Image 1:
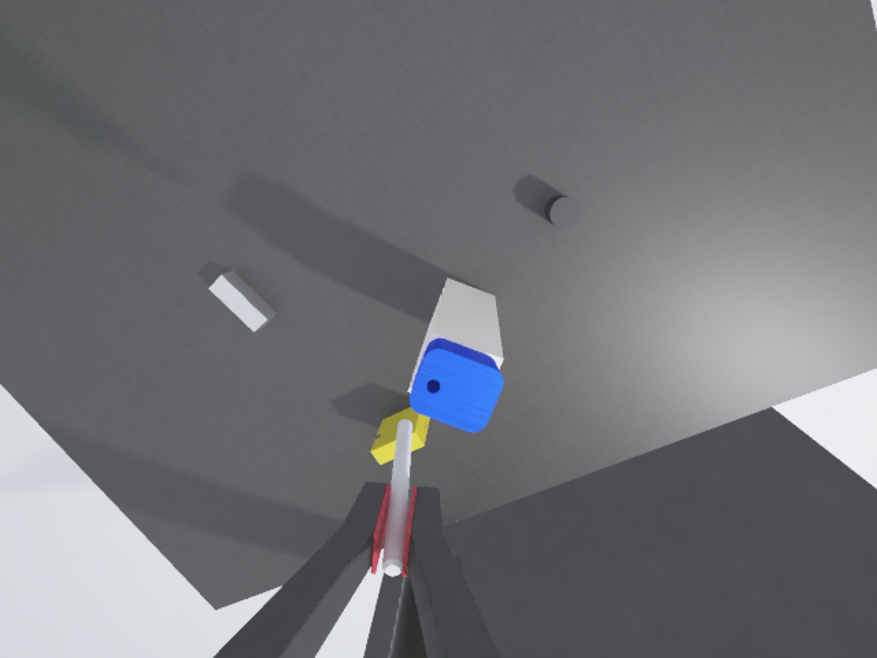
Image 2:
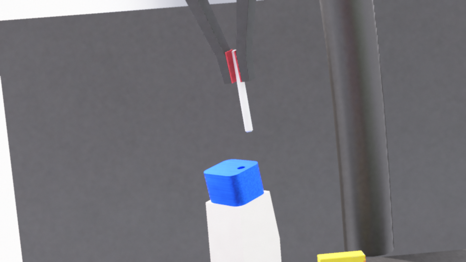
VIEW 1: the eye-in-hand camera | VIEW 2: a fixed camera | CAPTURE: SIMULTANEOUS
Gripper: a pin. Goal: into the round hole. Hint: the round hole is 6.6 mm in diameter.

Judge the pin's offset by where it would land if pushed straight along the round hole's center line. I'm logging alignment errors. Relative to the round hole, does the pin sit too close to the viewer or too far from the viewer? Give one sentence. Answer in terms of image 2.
It sits too far from the viewer.
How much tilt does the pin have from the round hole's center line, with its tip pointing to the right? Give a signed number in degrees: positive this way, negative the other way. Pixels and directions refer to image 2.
-3
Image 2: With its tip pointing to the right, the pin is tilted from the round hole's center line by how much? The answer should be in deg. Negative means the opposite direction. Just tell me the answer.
-3
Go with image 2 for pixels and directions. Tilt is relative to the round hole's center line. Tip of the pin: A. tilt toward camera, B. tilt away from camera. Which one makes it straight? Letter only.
B
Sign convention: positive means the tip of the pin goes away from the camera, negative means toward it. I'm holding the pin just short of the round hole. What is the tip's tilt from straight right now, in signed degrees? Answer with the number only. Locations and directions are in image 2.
-11
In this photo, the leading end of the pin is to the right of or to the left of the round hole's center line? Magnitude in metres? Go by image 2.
right, 0.0130 m
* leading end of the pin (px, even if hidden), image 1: (405, 424)
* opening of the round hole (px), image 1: (433, 386)
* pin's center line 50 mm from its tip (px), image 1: (397, 518)
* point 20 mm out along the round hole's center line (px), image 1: (431, 400)
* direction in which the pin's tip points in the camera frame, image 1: [-0.03, -0.36, 0.93]
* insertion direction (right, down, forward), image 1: [0.02, -0.17, 0.99]
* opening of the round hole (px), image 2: (241, 167)
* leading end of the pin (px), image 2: (249, 131)
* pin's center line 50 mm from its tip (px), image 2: (238, 71)
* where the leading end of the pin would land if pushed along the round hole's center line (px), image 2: (256, 163)
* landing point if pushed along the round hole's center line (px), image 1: (411, 401)
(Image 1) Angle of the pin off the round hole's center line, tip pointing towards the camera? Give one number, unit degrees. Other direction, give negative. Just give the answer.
11
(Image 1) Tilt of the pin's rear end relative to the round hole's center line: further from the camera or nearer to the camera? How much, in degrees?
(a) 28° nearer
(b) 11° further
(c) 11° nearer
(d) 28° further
b
